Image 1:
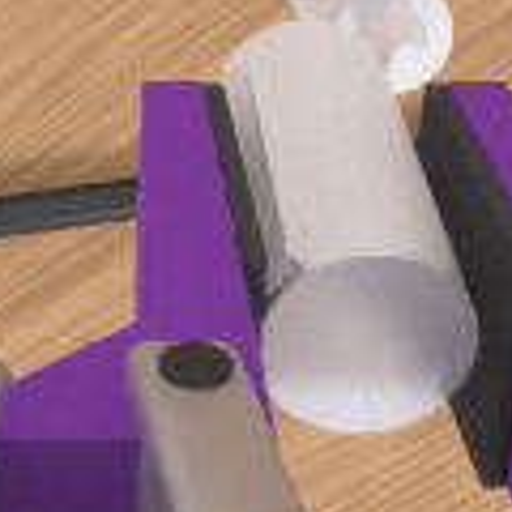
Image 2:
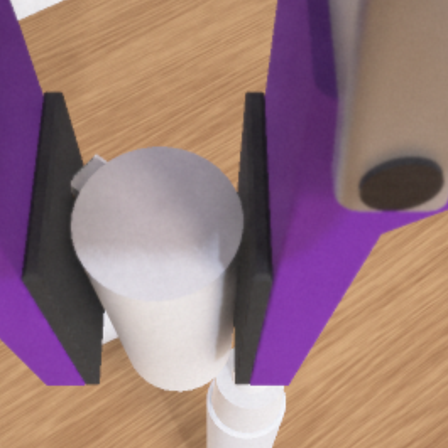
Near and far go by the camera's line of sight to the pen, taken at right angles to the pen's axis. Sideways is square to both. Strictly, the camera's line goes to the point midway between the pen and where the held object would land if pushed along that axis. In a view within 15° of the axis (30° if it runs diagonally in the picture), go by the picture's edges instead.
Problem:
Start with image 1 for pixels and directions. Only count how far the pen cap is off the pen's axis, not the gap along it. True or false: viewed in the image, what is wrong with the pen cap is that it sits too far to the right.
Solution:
False

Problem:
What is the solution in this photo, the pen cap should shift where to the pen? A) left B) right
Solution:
B

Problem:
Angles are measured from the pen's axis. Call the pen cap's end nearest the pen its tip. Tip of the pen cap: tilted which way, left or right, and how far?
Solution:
5° to the right

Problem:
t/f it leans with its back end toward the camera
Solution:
false

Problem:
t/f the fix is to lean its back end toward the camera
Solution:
true
